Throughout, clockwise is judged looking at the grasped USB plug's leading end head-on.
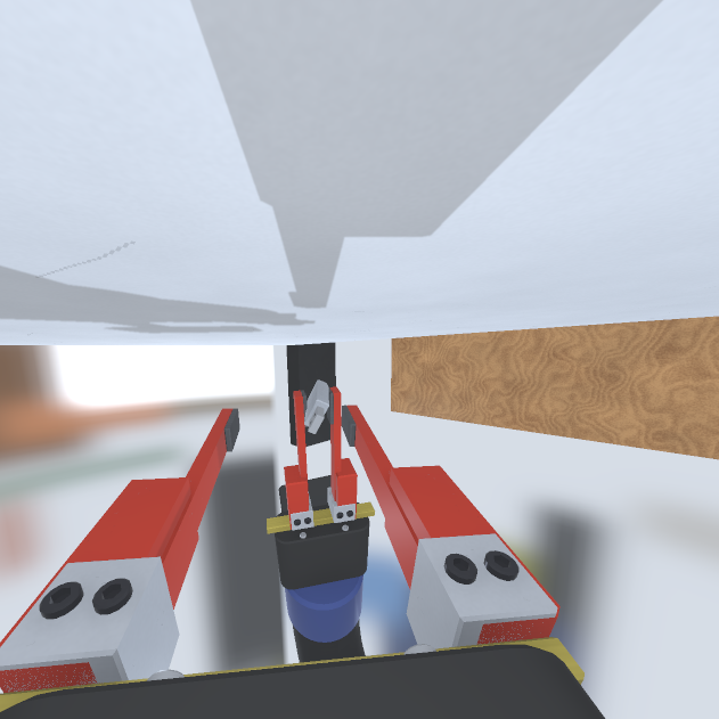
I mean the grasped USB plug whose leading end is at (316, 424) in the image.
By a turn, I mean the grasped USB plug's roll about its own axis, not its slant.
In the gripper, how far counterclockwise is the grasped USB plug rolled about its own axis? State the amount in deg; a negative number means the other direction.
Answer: -27
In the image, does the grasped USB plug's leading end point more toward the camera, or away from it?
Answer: Toward
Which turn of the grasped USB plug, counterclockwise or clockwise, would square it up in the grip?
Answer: Counterclockwise
